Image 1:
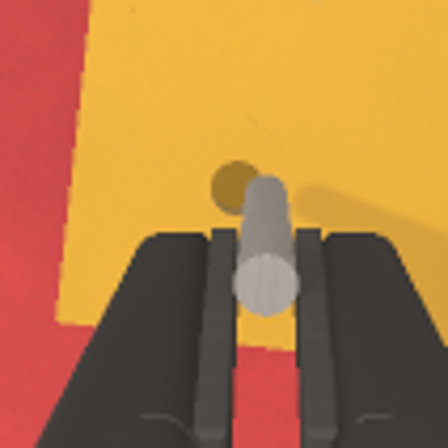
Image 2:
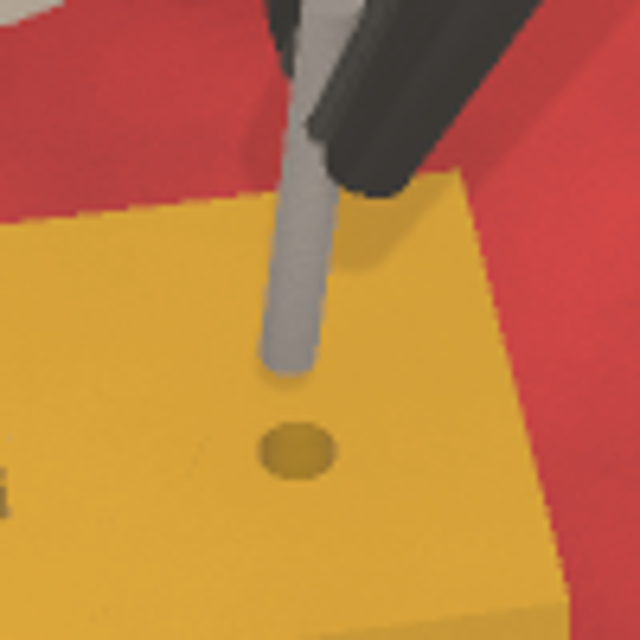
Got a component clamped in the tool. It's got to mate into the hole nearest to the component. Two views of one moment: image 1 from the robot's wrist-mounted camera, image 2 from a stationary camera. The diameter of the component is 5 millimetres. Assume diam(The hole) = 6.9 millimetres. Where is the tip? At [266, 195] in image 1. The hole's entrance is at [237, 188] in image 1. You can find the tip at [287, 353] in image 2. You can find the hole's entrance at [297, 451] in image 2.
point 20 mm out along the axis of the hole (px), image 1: [247, 202]
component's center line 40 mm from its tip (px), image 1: [266, 269]
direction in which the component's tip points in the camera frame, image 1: [0.00, -0.26, 0.97]
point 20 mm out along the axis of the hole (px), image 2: [295, 294]
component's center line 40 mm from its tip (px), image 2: [328, 41]
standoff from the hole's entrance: 9.6 mm
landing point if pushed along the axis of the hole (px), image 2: [288, 427]
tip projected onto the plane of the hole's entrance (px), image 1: [260, 189]

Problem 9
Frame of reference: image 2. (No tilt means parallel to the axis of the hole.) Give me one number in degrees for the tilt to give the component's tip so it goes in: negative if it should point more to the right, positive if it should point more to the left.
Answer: -5°

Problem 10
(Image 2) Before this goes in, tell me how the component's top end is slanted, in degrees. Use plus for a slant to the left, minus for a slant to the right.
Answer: -5°

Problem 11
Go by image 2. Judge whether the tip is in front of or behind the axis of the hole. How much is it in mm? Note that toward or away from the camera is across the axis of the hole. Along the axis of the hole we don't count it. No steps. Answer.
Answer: behind, 2.8 mm

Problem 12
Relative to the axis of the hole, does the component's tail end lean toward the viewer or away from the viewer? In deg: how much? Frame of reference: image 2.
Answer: toward, 3°

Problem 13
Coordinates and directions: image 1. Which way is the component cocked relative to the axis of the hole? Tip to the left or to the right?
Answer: right

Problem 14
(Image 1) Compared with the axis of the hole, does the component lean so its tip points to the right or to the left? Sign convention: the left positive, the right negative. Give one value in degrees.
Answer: -5
